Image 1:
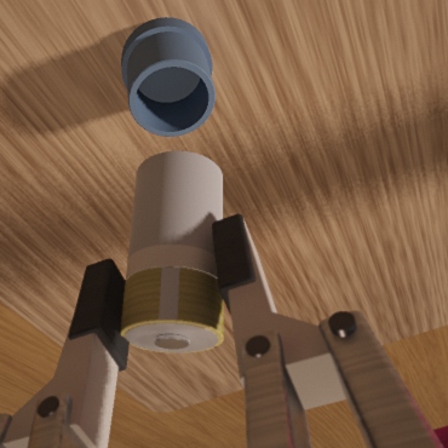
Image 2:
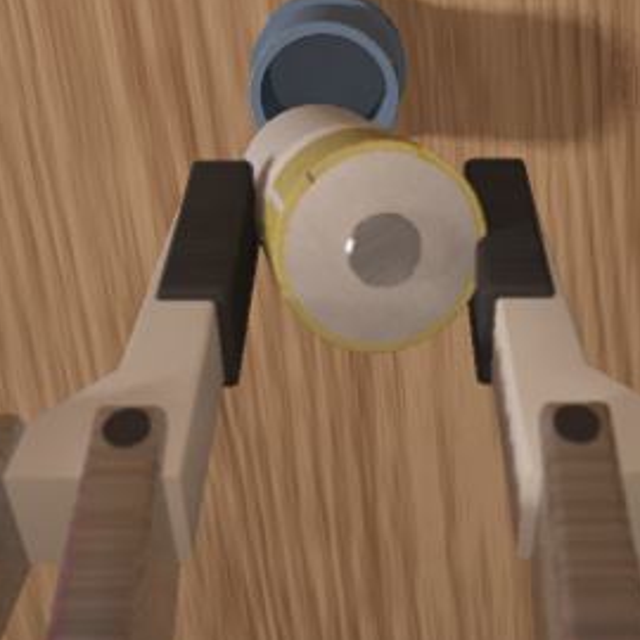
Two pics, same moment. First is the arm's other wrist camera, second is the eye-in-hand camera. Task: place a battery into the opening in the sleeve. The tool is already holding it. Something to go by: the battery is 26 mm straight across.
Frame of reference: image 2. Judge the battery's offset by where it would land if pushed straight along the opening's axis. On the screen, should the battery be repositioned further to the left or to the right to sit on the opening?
It should be repositioned further to the left.

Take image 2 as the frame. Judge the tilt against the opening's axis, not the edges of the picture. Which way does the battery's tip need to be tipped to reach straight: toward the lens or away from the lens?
Toward the lens, by 12°.

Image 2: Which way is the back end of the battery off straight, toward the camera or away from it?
Toward the camera, by 12°.

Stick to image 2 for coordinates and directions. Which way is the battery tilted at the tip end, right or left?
Left

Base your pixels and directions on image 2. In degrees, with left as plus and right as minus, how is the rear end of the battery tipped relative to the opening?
-10°

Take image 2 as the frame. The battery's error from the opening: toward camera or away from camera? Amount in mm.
Away from camera, 2 mm.
